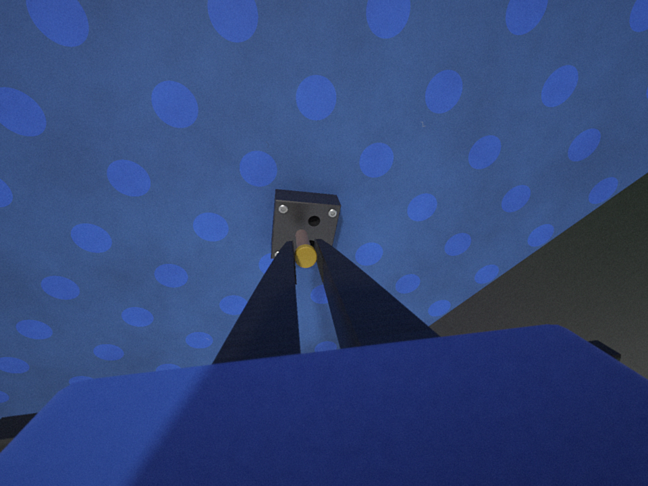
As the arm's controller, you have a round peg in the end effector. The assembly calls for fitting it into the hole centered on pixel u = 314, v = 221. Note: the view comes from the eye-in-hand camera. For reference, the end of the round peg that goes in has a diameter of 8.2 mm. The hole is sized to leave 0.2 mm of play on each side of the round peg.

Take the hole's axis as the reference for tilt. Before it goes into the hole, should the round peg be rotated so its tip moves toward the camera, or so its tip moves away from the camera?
It should be rotated so its tip moves toward the camera.
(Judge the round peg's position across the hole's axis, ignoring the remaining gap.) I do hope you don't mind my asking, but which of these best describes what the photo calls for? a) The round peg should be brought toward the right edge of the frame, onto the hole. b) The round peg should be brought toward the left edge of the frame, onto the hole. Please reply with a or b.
a
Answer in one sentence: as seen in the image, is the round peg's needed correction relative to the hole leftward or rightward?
Its needed correction is rightward.
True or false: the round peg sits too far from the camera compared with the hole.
True
